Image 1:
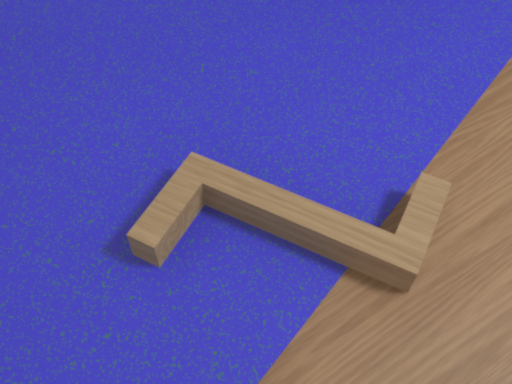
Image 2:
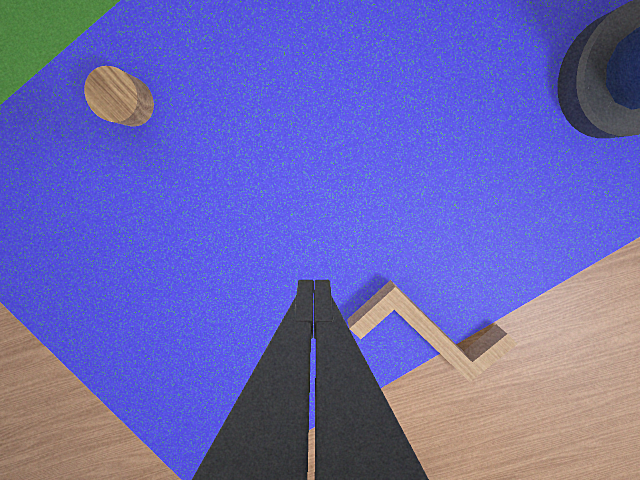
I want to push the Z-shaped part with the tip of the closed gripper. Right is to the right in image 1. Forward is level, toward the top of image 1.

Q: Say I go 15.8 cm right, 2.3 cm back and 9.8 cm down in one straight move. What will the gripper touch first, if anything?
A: Nothing
